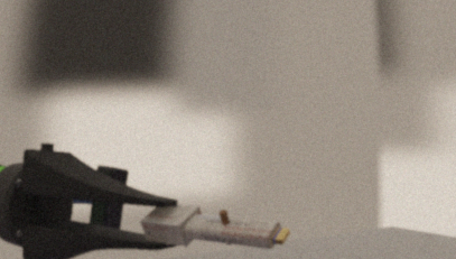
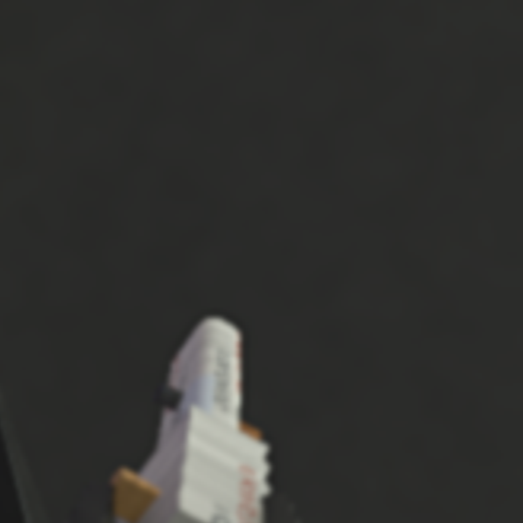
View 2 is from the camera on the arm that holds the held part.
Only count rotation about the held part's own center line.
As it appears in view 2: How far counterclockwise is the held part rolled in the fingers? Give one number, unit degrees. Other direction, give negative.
-28.6
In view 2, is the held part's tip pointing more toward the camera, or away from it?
away
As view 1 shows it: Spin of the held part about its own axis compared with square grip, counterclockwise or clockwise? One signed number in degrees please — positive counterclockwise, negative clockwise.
28.6
